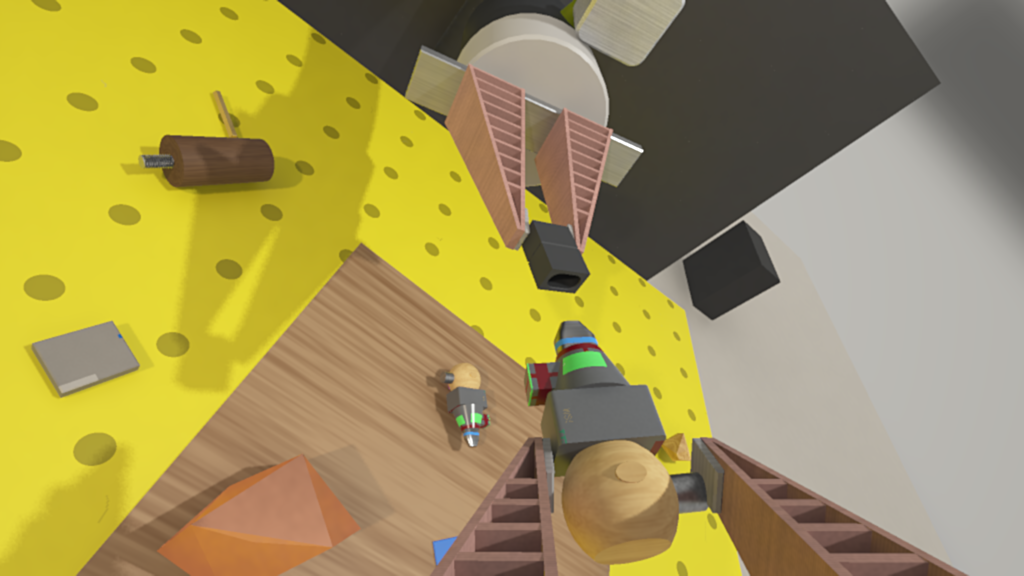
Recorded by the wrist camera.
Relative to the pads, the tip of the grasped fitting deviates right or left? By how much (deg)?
8° left
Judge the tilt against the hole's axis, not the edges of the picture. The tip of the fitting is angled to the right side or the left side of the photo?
It is angled to the right side.
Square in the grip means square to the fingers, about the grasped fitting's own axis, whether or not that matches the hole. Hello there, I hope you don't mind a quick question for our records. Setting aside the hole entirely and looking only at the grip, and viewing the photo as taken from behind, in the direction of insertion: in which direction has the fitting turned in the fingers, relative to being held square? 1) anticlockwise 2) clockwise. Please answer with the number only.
2
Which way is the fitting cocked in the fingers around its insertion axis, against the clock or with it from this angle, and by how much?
With the clock, 6°
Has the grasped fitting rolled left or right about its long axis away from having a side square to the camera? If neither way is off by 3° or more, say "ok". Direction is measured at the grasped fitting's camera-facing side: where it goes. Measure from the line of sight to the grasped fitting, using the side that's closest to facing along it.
right
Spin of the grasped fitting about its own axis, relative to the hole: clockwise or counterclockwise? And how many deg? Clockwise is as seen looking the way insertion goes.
21° counterclockwise
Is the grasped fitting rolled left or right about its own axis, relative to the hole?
left
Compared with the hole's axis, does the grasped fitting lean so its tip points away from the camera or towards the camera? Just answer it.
away
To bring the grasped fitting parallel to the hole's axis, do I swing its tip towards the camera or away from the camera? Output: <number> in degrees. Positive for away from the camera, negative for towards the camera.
-7
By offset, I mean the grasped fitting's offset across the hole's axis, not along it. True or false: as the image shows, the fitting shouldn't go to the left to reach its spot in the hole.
True
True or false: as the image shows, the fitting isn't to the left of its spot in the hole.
False
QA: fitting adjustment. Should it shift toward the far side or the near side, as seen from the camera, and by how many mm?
Far side, 19.0 mm
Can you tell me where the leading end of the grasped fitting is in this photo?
[570, 324]
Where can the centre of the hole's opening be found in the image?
[564, 281]
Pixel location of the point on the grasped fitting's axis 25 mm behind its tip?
[592, 405]
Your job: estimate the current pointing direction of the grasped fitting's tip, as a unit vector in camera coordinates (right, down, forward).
[-0.13, -0.71, 0.69]
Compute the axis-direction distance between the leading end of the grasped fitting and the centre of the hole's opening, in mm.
27.4
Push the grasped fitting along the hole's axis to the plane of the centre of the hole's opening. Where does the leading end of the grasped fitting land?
[541, 251]
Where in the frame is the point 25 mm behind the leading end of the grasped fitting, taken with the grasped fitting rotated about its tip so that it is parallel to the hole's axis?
[603, 407]
